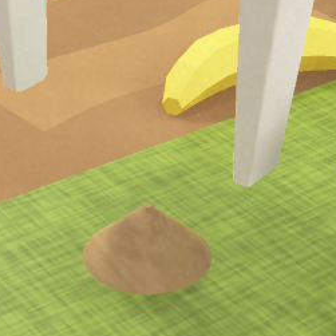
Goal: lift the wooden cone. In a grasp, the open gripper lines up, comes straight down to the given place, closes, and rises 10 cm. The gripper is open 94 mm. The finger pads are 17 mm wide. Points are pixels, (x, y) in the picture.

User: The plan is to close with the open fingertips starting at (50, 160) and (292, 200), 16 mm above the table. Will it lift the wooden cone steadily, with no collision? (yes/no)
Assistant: no
